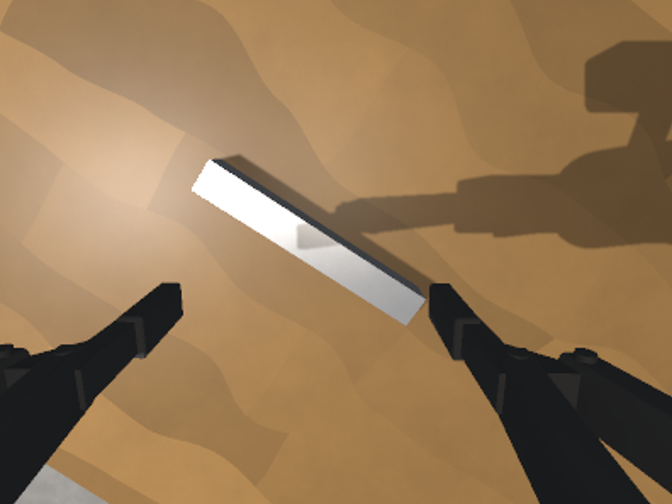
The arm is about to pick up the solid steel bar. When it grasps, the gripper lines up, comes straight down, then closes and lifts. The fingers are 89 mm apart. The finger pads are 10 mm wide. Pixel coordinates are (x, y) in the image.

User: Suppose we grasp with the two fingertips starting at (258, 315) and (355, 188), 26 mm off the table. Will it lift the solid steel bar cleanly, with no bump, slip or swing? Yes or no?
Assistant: No
